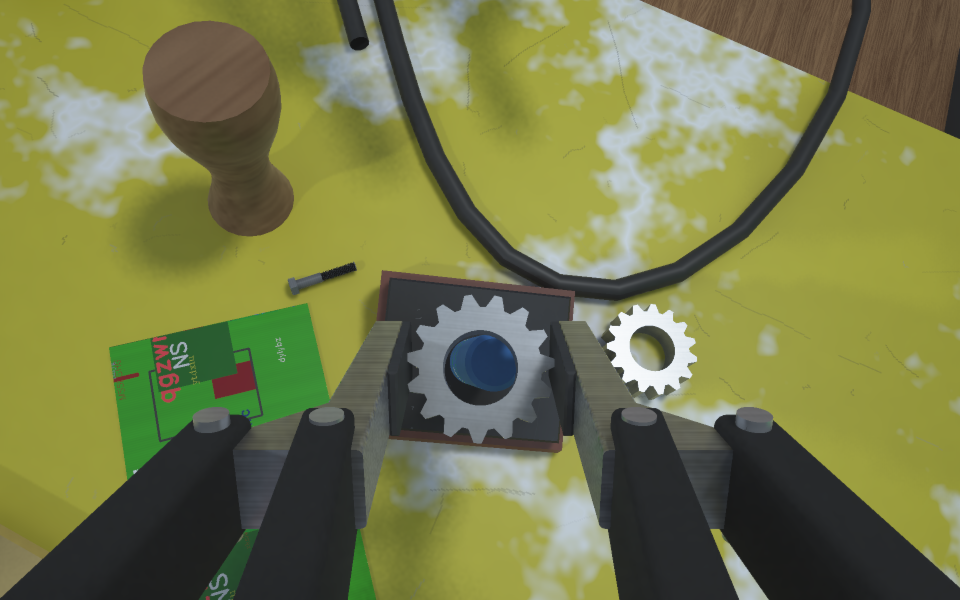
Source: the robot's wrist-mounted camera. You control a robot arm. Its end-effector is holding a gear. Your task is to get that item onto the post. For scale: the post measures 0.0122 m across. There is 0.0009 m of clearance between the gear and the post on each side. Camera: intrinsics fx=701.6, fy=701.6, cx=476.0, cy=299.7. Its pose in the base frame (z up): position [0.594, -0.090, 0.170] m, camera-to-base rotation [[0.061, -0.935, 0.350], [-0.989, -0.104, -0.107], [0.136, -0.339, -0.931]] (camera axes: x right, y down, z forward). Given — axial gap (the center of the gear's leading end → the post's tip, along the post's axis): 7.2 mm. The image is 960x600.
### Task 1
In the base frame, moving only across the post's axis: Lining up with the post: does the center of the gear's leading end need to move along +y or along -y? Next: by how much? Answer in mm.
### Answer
-y, 3.7 mm
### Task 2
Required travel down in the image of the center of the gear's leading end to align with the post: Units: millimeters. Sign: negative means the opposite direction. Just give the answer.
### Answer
-1.5
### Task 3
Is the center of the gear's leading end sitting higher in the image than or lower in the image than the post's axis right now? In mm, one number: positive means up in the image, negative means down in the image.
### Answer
-1.5
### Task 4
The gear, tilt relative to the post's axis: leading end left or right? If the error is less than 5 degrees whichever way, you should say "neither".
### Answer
Right
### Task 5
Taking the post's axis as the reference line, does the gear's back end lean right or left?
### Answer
Left
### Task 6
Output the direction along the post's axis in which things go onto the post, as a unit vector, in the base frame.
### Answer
[0.26, 0.00, -0.97]
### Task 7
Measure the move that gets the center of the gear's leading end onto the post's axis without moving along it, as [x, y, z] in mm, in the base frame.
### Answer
[1.8, -3.7, 0.5]
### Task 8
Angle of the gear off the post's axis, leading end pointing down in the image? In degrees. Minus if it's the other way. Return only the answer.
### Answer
4
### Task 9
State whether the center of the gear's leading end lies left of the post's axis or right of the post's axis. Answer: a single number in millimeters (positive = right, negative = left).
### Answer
-3.9
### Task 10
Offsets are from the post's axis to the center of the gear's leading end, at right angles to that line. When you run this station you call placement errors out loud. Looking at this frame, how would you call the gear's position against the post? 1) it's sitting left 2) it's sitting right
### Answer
1
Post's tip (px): (494, 362)
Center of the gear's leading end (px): (480, 370)
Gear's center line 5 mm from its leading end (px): (480, 368)
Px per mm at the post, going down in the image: 4.8
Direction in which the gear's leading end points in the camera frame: [0.00, 0.16, 0.99]
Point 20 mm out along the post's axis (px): (510, 362)
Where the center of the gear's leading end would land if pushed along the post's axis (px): (476, 369)
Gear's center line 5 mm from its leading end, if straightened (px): (483, 370)
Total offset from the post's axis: 4.2 mm
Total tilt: 8 degrees
